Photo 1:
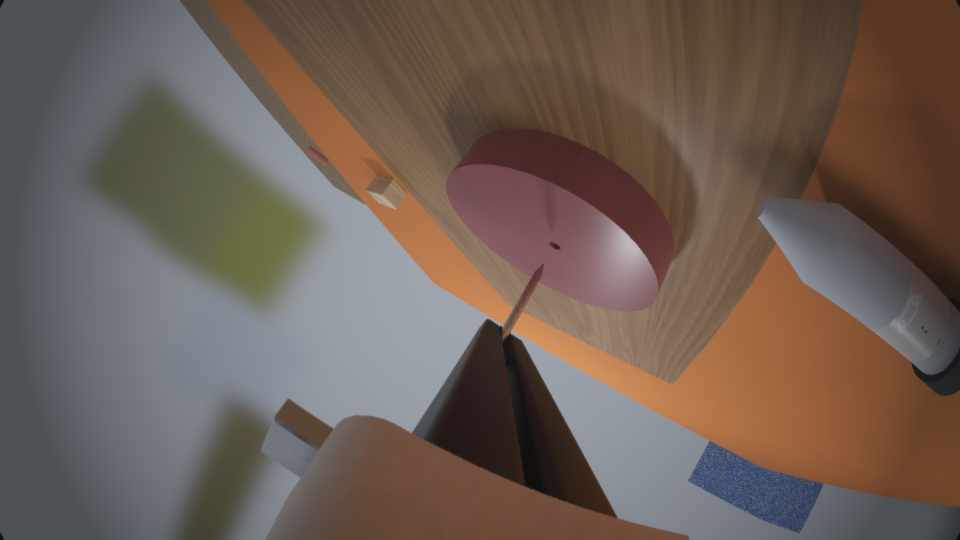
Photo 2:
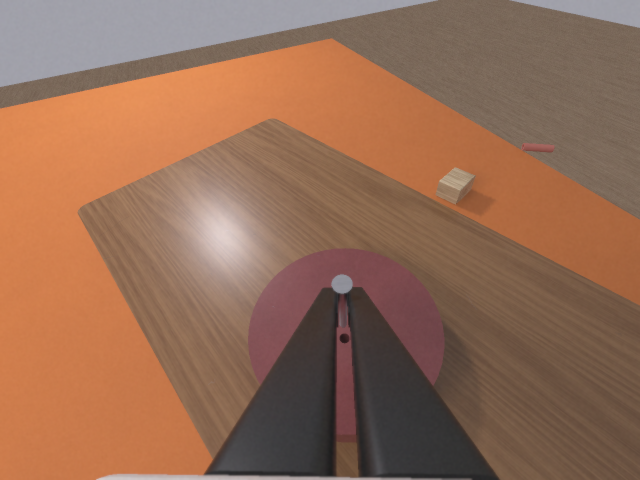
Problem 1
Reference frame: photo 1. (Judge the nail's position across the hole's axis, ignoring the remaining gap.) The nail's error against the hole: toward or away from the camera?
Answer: Away
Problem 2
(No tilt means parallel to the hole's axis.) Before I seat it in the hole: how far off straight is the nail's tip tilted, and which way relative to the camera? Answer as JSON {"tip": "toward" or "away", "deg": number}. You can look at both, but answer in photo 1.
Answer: {"tip": "away", "deg": 5}
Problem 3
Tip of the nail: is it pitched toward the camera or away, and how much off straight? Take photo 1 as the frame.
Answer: Away, 5°
